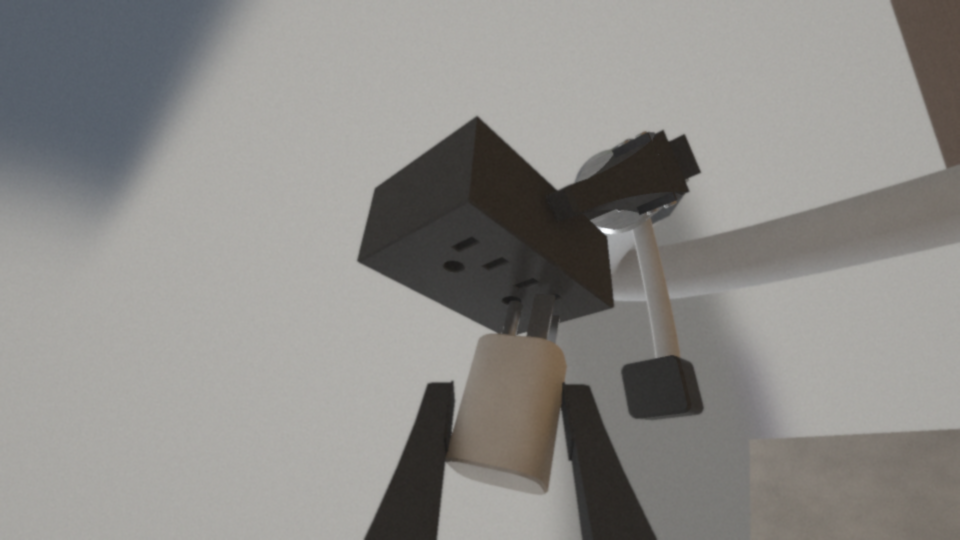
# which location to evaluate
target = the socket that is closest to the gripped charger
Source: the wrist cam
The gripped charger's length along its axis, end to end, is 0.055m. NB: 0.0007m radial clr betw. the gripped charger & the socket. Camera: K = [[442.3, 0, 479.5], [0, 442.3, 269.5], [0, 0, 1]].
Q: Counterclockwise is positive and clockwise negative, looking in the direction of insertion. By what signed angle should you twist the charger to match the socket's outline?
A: +26.3°
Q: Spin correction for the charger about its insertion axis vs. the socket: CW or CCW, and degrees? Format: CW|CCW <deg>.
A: CCW 26.3
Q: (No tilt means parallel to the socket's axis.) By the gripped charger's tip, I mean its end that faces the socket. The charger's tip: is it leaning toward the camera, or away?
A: away
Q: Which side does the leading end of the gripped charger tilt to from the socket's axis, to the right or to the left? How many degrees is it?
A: right, 10.2°
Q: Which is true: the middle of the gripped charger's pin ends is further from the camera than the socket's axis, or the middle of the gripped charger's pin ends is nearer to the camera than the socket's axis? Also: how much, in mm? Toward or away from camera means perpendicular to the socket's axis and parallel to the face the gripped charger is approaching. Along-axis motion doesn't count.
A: further, 3.2 mm
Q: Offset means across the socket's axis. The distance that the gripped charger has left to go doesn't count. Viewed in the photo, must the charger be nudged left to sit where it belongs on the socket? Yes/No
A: Yes
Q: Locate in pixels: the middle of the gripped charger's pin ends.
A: (533, 304)
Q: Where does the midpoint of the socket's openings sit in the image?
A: (525, 296)
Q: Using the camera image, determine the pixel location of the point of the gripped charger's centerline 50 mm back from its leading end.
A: (500, 458)
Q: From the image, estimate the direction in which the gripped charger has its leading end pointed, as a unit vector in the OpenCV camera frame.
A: [0.25, -0.80, 0.55]
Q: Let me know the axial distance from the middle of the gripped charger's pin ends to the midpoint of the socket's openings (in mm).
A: 1.4 mm
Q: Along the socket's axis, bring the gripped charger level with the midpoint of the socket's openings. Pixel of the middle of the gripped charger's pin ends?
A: (533, 300)
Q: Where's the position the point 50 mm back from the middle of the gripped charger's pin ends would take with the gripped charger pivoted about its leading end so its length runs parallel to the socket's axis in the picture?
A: (532, 466)
